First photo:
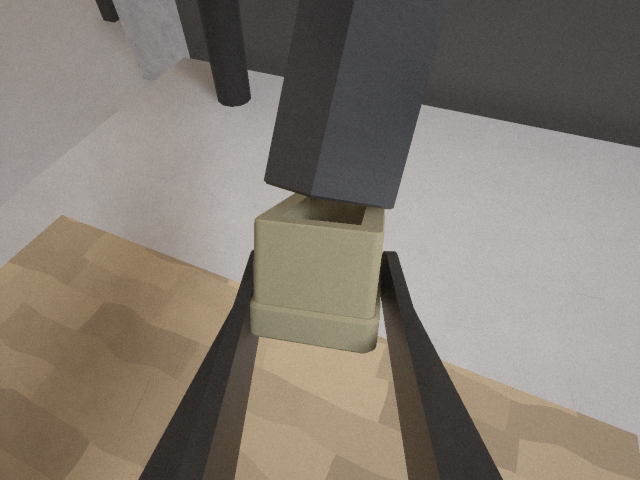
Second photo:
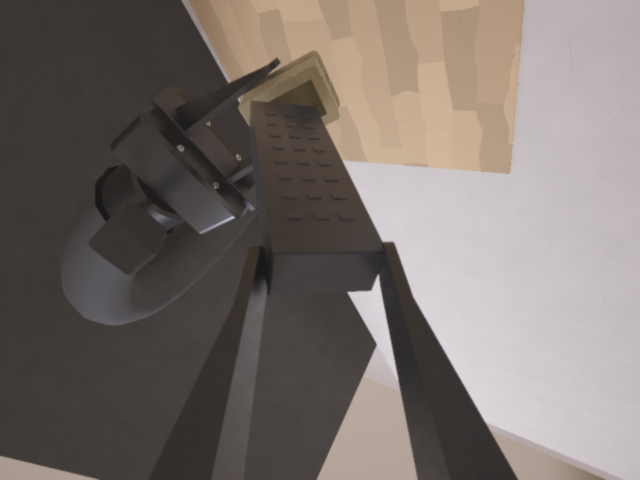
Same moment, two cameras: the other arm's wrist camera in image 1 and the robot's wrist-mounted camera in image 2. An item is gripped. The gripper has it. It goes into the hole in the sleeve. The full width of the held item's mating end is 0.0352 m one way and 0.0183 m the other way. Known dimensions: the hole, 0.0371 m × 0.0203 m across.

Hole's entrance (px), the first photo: [331, 206]
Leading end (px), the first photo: [332, 197]
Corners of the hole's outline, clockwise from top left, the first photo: [281, 216], [310, 193], [368, 199], [361, 225]
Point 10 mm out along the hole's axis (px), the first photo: [334, 172]
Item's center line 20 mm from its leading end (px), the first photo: [349, 125]
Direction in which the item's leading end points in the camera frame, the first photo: [-0.22, 0.96, 0.18]
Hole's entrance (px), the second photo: [289, 112]
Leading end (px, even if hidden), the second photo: [282, 119]
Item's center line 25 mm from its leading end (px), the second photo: [287, 139]
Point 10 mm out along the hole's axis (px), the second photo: [288, 118]
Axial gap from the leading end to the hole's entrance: 3.6 mm
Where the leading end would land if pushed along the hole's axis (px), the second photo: [282, 117]
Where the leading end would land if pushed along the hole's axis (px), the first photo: [331, 210]
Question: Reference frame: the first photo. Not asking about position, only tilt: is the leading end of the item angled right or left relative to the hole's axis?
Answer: Left
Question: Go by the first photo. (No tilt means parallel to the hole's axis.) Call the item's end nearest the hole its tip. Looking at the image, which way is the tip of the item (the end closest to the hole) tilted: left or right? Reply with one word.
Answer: left
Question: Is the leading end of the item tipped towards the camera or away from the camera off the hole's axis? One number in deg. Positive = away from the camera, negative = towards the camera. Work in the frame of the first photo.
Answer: -6.5
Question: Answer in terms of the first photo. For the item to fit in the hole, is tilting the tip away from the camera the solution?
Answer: Yes
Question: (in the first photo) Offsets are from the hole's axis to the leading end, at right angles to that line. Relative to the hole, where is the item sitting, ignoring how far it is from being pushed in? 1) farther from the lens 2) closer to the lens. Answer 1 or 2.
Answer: 2
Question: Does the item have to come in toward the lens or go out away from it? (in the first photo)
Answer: out
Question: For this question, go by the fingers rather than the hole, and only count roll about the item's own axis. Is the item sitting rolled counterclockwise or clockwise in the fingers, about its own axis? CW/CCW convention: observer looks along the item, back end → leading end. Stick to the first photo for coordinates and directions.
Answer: Clockwise
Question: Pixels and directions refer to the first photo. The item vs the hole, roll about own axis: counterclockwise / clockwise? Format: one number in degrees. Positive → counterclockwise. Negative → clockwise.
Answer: -35.3
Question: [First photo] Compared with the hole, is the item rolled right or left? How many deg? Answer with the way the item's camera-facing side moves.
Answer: 35.3° left
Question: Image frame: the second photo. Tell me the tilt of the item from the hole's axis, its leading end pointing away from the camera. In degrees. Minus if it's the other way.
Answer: -1.4
